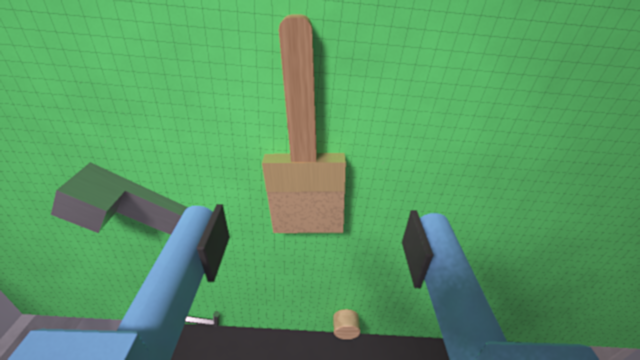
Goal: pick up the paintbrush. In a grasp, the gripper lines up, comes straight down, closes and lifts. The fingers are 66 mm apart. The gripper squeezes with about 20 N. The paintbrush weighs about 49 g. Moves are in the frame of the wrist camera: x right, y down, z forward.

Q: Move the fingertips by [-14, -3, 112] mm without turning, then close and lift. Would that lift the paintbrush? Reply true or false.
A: false

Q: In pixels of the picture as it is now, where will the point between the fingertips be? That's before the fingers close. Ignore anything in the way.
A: [299, 198]

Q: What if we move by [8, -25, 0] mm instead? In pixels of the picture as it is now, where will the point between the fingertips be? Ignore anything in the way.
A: [337, 156]

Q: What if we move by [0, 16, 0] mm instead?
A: [316, 265]

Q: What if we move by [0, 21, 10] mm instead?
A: [316, 271]

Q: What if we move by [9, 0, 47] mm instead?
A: [334, 210]

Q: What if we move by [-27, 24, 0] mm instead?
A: [243, 289]

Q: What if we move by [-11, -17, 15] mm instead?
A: [291, 177]

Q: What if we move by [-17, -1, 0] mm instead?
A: [270, 220]

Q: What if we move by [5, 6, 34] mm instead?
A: [327, 225]
